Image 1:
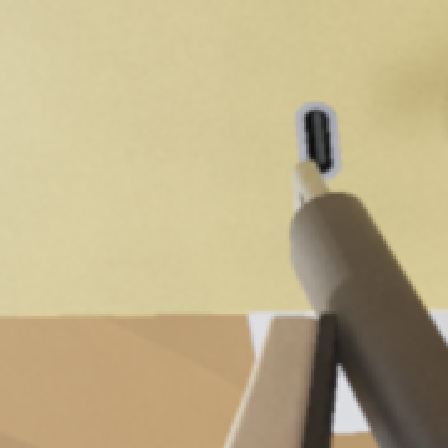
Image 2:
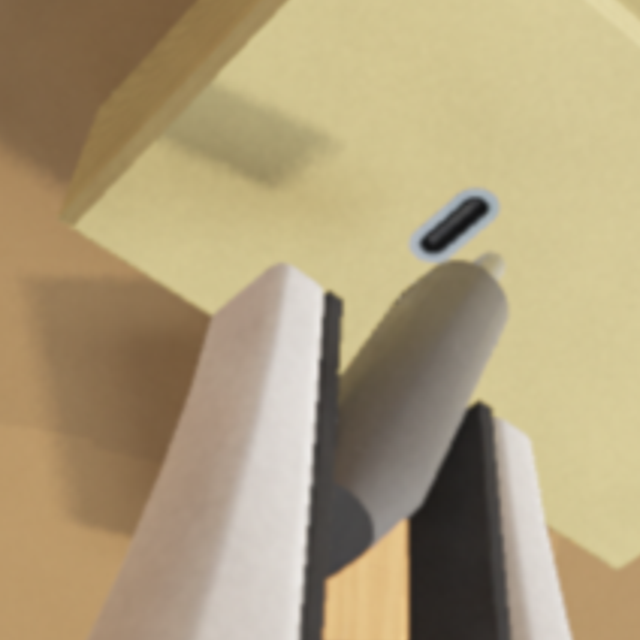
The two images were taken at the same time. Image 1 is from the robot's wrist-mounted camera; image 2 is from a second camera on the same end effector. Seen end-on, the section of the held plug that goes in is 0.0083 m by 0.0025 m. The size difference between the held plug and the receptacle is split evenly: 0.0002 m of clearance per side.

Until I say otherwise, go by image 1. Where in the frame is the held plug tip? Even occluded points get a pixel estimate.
[304, 191]
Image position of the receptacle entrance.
[318, 141]
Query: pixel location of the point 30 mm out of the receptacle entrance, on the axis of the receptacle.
[284, 338]
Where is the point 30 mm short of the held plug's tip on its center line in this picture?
[419, 406]
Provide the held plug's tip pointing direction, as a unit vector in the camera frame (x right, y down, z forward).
[-0.40, -0.53, 0.75]
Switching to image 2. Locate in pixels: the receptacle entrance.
[454, 225]
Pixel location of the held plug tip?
[468, 282]
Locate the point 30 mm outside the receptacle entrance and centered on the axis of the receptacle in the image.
[468, 475]
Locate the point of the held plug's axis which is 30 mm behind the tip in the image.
[370, 444]
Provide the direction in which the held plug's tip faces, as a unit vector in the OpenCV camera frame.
[0.27, -0.23, 0.93]
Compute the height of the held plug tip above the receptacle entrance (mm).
8 mm
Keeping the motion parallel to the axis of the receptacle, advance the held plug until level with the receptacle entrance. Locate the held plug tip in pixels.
[464, 225]
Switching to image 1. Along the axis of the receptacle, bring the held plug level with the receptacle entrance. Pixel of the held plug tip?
[312, 147]
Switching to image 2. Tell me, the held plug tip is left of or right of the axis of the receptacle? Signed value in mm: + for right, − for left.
1
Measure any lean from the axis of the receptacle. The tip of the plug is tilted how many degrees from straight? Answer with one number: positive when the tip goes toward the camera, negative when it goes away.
-20°
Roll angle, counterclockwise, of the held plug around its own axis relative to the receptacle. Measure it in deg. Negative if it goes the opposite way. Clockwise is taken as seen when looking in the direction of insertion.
-3
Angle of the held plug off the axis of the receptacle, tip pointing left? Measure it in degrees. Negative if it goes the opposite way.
-14
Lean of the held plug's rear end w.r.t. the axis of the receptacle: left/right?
left
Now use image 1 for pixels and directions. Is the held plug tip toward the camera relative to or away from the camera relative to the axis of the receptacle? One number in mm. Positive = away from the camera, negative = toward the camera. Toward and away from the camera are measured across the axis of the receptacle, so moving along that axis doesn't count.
1
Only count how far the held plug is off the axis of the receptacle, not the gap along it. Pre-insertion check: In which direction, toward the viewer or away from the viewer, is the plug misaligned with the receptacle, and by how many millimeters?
Away from the viewer, 1 mm
